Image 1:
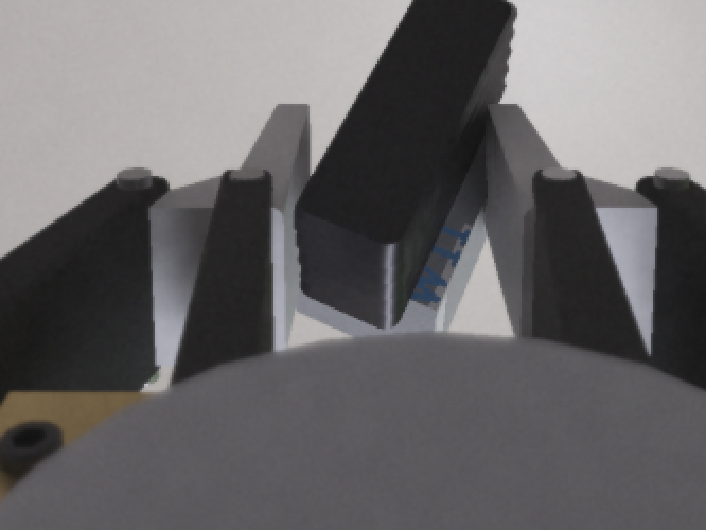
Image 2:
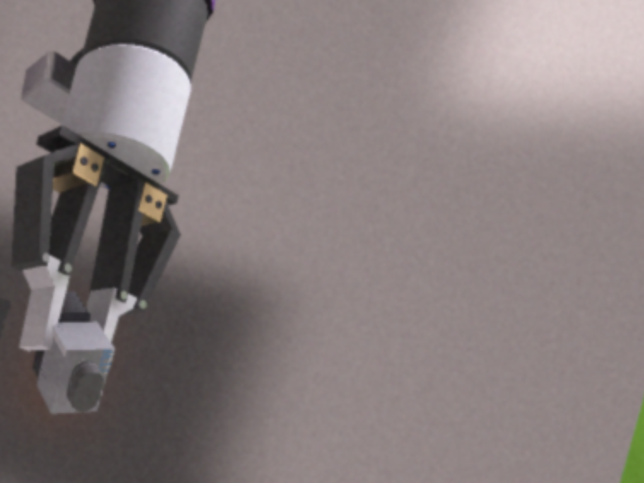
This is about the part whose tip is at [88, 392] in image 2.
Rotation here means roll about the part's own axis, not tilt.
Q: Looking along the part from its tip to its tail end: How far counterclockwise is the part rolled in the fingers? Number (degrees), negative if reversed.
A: 24
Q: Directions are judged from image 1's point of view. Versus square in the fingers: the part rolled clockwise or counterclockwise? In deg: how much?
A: clockwise, 24°
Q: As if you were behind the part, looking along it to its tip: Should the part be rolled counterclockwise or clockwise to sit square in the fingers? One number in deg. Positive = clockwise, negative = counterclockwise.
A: -24
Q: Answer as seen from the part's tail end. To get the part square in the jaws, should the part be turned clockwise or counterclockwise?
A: counterclockwise
